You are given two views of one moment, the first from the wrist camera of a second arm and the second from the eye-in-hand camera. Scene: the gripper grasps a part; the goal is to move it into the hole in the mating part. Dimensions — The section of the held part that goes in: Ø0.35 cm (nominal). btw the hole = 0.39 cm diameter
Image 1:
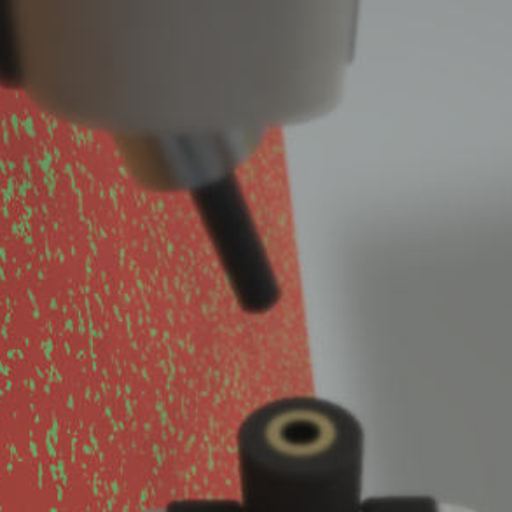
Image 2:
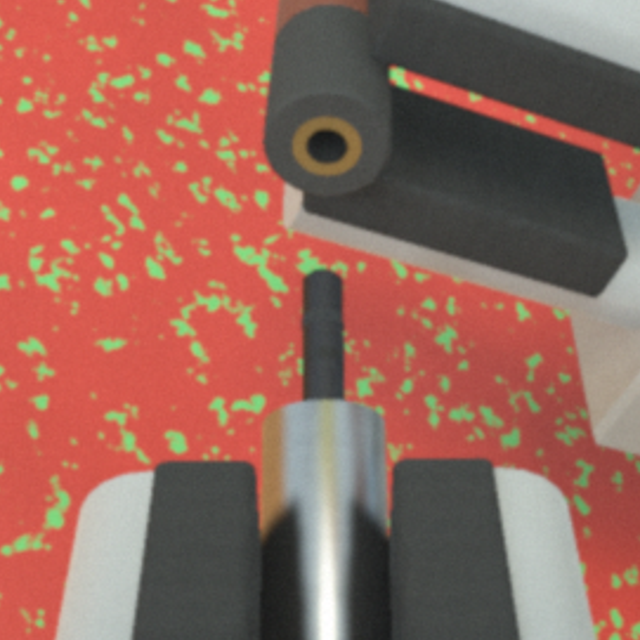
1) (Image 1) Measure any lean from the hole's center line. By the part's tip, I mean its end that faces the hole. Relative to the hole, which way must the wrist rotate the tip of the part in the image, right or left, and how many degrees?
Left, 16.0 degrees
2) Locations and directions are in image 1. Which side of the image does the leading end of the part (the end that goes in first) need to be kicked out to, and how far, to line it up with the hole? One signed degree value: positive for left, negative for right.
16.0°
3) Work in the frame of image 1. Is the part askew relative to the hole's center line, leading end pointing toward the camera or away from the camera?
Away
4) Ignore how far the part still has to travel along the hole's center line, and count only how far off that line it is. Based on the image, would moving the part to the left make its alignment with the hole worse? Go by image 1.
Yes
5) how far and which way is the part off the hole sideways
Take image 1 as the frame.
3 mm left
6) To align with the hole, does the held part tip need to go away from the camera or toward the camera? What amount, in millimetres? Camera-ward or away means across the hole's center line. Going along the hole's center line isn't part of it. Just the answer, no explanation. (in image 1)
Away, 1 mm
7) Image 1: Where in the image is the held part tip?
(262, 302)
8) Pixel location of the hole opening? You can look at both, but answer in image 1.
(300, 432)
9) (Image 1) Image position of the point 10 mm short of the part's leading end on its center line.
(218, 197)
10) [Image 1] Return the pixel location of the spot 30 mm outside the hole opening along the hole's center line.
(294, 95)
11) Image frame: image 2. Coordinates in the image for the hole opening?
(326, 146)
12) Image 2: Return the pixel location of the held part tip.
(322, 276)
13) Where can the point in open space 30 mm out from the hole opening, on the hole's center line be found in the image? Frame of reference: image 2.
(315, 382)
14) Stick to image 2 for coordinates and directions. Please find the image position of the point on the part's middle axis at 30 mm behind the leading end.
(325, 622)
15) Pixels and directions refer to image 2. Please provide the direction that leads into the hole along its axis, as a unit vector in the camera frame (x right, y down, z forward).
[0.02, -0.73, 0.68]
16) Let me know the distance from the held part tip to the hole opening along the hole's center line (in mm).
14 mm
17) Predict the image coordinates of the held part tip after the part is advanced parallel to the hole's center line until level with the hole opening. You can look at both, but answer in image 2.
(327, 174)
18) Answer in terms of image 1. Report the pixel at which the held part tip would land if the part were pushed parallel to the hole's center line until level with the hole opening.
(269, 440)
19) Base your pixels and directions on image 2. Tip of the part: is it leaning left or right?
Left.
